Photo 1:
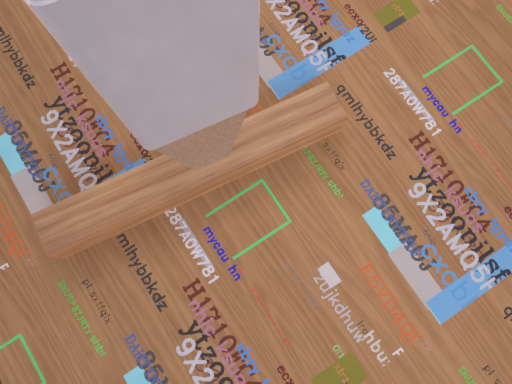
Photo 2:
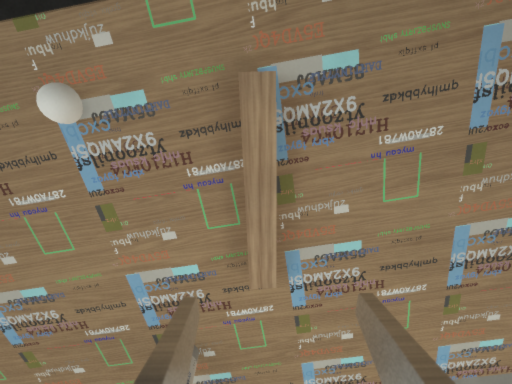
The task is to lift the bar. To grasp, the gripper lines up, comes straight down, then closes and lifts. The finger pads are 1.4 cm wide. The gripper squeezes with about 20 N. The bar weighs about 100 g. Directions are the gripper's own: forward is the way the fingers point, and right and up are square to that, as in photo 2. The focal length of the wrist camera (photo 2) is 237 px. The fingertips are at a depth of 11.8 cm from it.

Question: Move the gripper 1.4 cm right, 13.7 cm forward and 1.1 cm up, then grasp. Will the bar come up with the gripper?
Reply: Yes.
